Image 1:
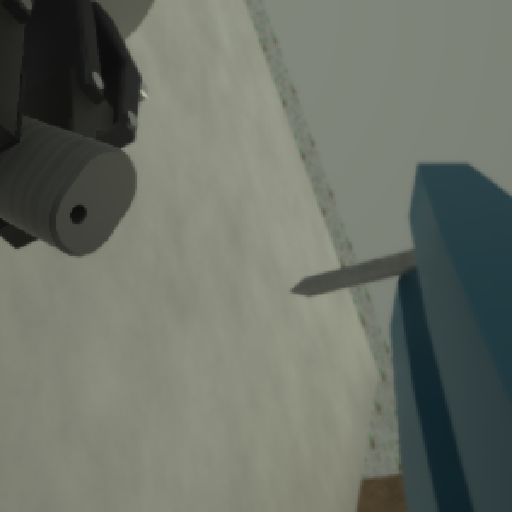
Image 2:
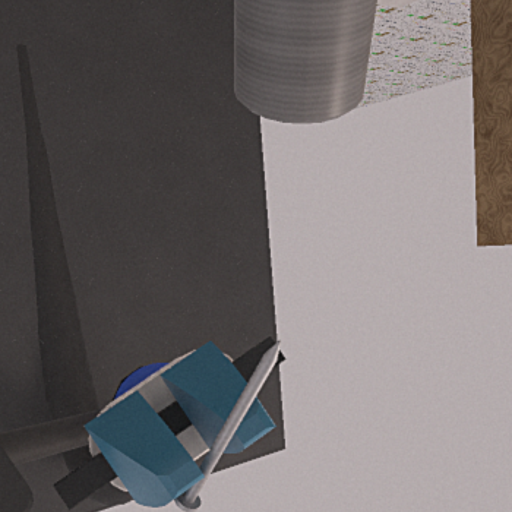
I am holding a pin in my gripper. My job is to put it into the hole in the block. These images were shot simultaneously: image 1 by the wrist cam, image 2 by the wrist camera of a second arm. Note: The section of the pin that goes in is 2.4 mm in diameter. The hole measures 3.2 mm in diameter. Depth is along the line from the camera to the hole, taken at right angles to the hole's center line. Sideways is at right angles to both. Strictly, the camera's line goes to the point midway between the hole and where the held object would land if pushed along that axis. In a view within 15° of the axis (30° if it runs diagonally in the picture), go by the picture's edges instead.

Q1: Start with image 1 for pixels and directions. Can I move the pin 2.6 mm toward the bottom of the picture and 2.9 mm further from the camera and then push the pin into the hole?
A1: No. That move goes the wrong way. Tilt the pin's back end 21 deg toward the bottom of the picture and 22 deg further from the camera, pivoting on its tip. Shift the pin 2.6 mm toward the bottom of the picture and 2.9 mm nearer to the camera. Then push it straight in.

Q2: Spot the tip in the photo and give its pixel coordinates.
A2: (291, 291)

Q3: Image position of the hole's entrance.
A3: (78, 214)

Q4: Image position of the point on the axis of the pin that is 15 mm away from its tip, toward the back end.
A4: (365, 272)

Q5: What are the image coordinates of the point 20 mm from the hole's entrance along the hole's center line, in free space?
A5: (153, 249)

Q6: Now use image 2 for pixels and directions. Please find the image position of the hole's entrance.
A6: (279, 72)

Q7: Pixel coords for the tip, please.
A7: (280, 340)

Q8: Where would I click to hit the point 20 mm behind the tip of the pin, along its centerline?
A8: (229, 427)

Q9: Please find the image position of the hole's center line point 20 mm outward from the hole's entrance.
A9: (272, 208)

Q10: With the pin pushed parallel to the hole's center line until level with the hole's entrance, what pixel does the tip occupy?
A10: (298, 84)

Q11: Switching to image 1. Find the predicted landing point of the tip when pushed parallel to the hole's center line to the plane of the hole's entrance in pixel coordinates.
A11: (96, 205)
